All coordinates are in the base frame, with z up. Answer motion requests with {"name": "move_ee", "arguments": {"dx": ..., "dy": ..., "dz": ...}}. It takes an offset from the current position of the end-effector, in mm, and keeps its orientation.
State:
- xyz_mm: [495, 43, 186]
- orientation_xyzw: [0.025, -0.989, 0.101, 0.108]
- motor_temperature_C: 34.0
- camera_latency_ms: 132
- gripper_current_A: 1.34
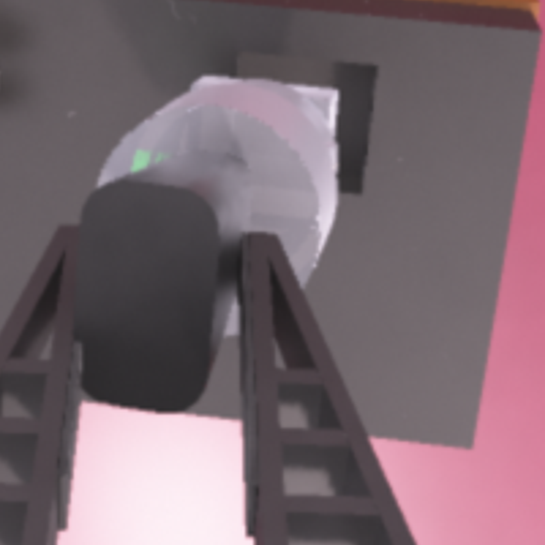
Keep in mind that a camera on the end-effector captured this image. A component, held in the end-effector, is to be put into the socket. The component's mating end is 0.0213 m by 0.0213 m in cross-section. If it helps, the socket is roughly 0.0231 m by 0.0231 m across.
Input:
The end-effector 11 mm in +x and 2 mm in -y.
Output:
{"name": "move_ee", "arguments": {"dx": 11, "dy": -2, "dz": 0}}
